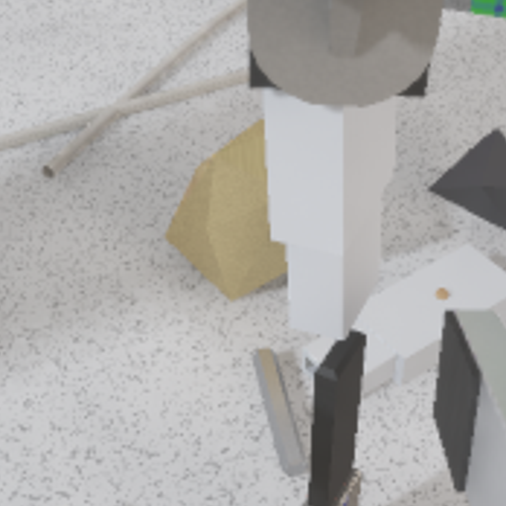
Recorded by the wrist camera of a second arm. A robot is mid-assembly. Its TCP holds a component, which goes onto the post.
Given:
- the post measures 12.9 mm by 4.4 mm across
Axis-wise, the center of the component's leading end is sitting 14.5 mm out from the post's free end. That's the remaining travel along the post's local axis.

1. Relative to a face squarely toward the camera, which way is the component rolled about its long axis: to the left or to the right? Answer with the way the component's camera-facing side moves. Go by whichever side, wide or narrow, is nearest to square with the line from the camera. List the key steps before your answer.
Across its lower end, its midline runs from [309, 296] to [363, 308]
Square to the camera, that would run from [307, 302] to [364, 302]
So it's rolled about 21° to the left
Final answer: Left
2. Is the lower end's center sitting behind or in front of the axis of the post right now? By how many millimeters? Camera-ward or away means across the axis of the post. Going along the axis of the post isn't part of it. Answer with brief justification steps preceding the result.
Lower end at [336, 302], post at [341, 348]
Gap along the axis ≈ 14.5 mm
Pushed straight on, it lands at [332, 362]
Its miss has a component of 14.0 px toward the viewer
Scale that way ≈ 4.11 px/mm
Offset = 14.0 / 4.11 = 3.4 mm
Final answer: In front, 3.4 mm
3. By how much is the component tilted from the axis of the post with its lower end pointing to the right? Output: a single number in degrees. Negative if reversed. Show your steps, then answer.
Lower end at [336, 302]
30 mm back along its center line: [335, 142]
If it were straight, that would be at [344, 152]
The difference has a component of 10.0 px to the left
At about 6.83 px/mm, that's 10.0 / 6.83 = 1.5 mm
Its rear end leans asin(1.5 / 30) = 3° that way, so its lower end points to the right
Final answer: 3
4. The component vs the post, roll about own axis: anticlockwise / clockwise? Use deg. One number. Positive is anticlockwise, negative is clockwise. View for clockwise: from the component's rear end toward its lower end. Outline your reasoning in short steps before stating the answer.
Across its lower end, its midline runs from [309, 296] to [363, 308]
Matched to the post, that would run from [310, 295] to [362, 310]
So it's rolled about 4° anticlockwise
Final answer: 4
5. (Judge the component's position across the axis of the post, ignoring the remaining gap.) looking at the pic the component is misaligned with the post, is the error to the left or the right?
to the left
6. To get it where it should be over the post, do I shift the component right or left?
right
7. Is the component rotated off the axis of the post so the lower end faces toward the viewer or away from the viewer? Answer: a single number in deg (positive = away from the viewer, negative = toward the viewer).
-5
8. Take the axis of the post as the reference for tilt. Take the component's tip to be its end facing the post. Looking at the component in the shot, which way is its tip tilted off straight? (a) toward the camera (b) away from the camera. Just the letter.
a
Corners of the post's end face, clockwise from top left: [348, 327], [359, 331], [334, 370], [322, 366]
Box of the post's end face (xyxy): [322, 327, 359, 370]
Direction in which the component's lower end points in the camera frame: [0.05, 0.79, 0.61]
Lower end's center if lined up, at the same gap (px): [345, 289]
